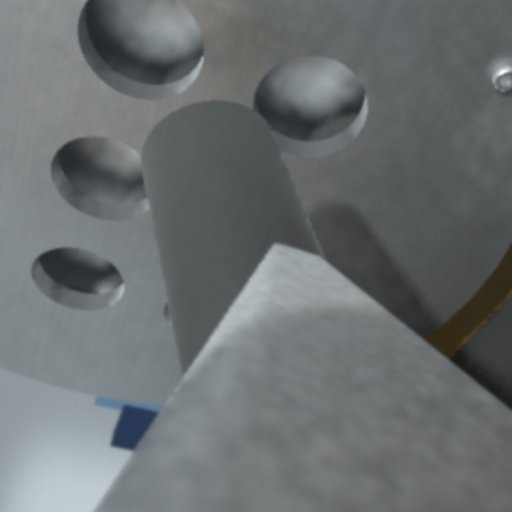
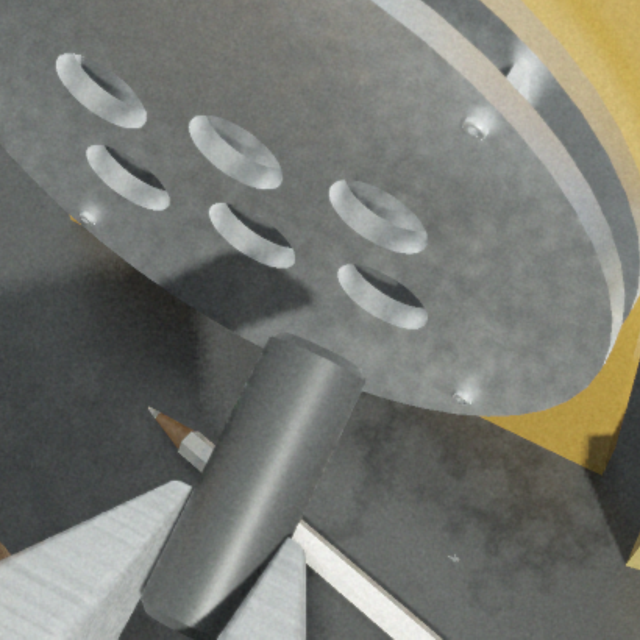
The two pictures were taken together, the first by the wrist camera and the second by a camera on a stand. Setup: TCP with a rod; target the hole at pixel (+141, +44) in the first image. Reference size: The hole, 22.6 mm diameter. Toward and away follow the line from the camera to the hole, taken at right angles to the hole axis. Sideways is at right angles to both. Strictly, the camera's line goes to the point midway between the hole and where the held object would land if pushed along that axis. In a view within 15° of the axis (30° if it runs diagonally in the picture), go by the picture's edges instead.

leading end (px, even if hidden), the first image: (207, 150)
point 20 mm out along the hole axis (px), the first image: (119, 101)
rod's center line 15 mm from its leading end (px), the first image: (227, 214)
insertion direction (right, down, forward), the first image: [0.00, -0.71, 0.71]
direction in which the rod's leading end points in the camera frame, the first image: [-0.28, -0.74, 0.61]
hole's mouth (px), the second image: (378, 217)
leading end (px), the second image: (321, 350)
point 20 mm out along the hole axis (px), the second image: (328, 294)
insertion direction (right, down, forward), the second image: [0.46, -0.74, 0.49]
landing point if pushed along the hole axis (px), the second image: (381, 255)
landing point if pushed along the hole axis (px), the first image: (221, 74)

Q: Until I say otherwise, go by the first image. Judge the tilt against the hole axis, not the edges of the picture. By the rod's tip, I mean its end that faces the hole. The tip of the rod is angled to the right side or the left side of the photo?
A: It is angled to the left side.

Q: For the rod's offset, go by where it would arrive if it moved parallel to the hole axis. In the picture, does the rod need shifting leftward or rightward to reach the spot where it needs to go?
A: It needs shifting leftward.

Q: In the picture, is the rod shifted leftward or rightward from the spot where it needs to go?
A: It's shifted rightward.

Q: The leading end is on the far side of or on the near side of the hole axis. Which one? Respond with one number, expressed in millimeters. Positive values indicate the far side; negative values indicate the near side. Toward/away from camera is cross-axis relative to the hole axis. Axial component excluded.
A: 0.2

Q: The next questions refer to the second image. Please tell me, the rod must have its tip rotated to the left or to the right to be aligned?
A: To the right.

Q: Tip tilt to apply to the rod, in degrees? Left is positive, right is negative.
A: -6.5°
